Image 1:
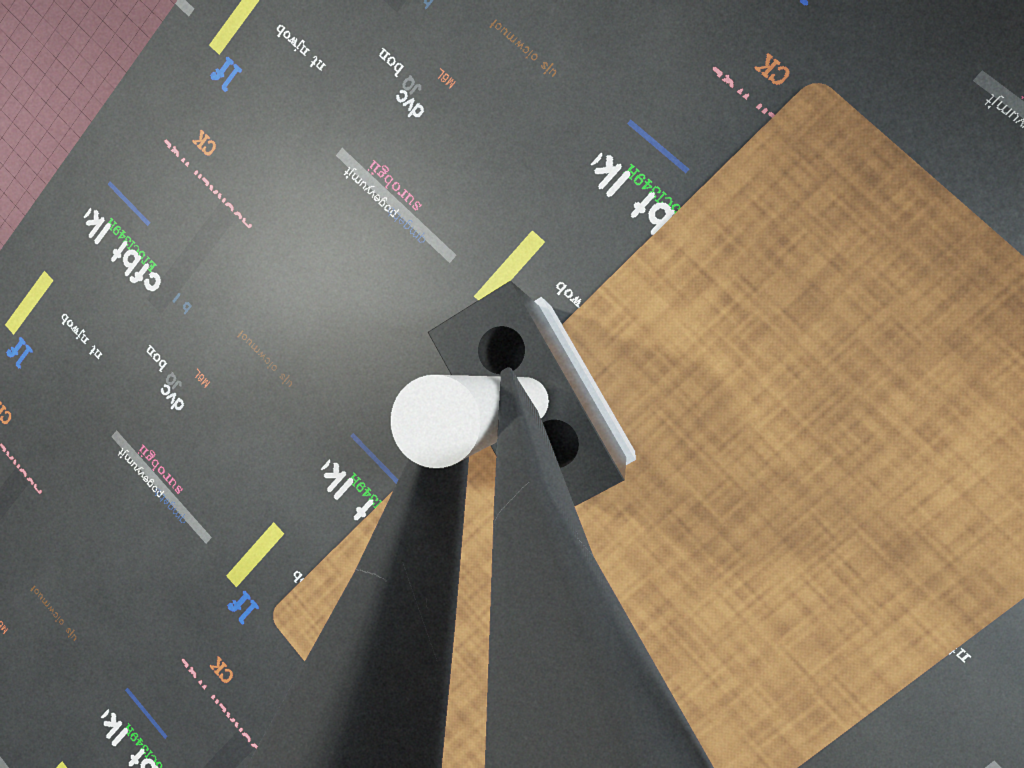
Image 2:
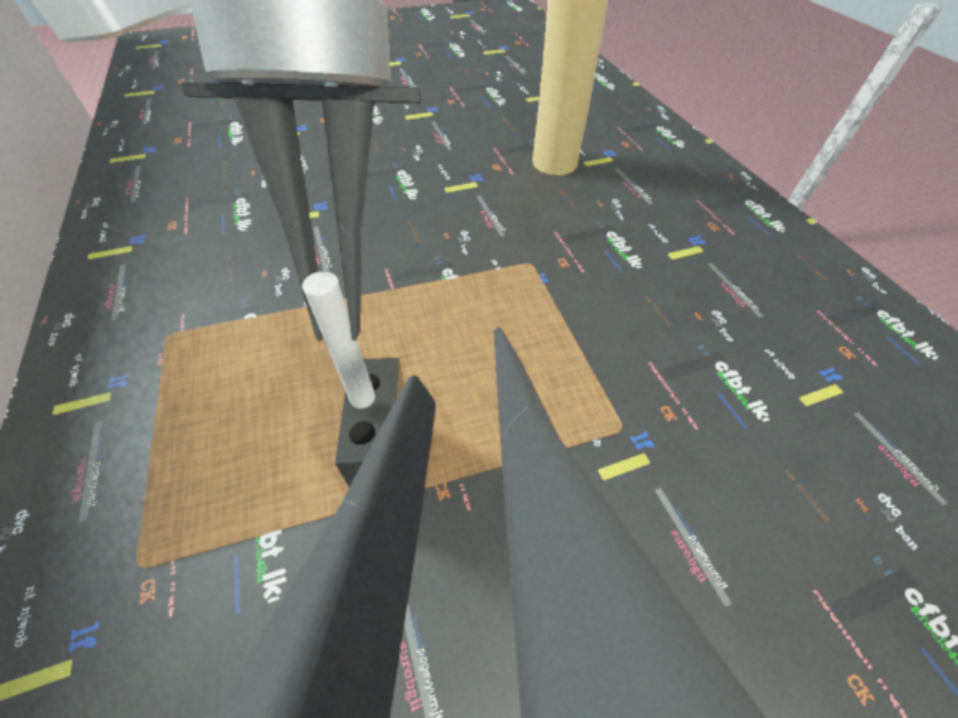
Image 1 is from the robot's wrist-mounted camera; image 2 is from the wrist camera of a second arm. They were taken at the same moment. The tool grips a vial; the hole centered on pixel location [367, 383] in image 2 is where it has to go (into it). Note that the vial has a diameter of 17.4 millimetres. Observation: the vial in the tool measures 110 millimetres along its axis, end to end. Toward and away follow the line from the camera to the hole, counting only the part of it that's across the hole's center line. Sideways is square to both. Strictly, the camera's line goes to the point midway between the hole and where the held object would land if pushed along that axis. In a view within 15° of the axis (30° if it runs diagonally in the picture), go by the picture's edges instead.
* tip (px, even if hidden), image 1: x=525, y=400
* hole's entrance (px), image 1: x=554, y=444
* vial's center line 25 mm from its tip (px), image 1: x=513, y=403
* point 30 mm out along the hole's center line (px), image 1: x=542, y=452
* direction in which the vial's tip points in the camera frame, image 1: [0.19, -0.03, 0.98]
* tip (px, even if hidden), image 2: x=362, y=398
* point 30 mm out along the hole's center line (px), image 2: x=360, y=360
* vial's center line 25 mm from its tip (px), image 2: x=355, y=378
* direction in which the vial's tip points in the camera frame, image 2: [-0.01, 0.61, 0.79]
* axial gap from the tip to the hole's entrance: 10 mm
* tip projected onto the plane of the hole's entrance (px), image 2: x=365, y=405
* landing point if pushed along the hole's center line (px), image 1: x=529, y=400
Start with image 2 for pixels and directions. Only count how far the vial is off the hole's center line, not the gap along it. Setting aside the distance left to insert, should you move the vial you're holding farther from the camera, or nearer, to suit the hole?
Farther
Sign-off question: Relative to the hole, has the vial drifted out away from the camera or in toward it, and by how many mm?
In toward the camera, 18 mm
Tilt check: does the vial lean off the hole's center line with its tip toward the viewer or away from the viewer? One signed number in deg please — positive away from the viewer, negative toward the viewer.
-1
